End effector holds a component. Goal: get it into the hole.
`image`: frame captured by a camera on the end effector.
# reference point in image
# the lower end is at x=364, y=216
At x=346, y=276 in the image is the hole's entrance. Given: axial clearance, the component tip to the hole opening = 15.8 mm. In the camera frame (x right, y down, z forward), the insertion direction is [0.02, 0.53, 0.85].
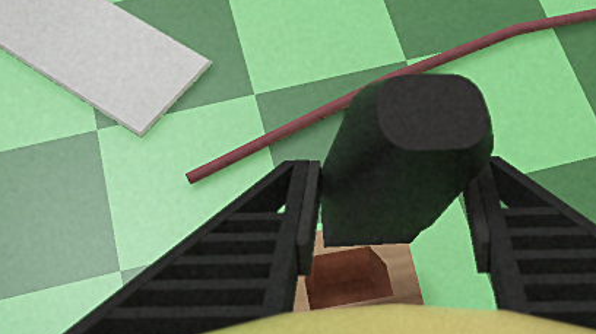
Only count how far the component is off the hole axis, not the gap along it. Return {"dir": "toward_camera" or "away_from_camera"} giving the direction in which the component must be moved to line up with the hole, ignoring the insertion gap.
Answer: {"dir": "toward_camera"}
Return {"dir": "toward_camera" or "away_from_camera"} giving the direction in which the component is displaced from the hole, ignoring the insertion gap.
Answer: {"dir": "away_from_camera"}
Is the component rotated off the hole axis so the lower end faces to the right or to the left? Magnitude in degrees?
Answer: 10.2° left
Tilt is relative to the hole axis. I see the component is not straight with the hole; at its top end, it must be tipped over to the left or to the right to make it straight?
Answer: It must be tipped to the left.
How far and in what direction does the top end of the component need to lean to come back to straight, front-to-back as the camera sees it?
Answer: 11.9° away from the camera
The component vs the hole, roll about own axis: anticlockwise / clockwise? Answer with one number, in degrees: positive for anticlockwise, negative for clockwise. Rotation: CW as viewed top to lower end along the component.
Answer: -4.5
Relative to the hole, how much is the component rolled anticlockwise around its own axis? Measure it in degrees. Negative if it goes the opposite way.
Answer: -4.5
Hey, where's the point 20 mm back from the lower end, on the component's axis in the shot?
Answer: x=389, y=177
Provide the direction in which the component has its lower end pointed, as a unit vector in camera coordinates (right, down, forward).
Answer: [-0.16, 0.34, 0.93]
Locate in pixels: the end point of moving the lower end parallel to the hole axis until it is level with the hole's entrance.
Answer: x=364, y=259
